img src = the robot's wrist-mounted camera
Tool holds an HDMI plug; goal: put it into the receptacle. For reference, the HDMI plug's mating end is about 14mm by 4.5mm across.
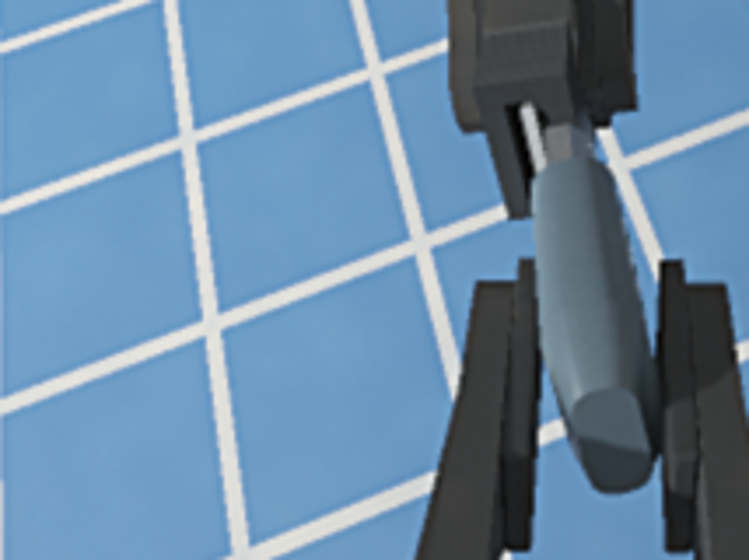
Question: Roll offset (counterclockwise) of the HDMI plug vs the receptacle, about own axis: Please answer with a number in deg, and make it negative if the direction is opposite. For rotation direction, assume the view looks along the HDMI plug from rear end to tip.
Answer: 1
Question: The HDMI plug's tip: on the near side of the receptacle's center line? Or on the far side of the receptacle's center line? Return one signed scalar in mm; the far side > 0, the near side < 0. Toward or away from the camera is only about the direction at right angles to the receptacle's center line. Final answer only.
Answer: -3
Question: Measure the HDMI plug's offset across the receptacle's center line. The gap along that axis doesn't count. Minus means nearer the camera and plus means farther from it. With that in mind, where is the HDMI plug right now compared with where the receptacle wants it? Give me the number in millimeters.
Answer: -3 mm
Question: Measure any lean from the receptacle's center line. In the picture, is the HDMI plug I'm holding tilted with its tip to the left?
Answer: Yes
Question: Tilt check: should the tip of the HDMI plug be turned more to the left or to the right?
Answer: right
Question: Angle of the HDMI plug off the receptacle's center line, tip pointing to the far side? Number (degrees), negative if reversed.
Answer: 8
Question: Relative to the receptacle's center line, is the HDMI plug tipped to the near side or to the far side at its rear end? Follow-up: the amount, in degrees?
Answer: 8° to the near side
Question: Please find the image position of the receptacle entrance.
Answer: (535, 150)
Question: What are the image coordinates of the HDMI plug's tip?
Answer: (577, 177)
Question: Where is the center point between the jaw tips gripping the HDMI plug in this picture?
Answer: (600, 302)
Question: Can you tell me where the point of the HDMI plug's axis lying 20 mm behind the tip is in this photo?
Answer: (594, 301)
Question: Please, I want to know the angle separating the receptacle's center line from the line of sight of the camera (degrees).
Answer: 40
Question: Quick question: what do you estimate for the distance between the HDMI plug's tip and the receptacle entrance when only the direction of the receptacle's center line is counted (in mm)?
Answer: 8
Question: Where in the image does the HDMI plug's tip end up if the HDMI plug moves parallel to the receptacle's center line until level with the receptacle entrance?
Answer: (579, 130)
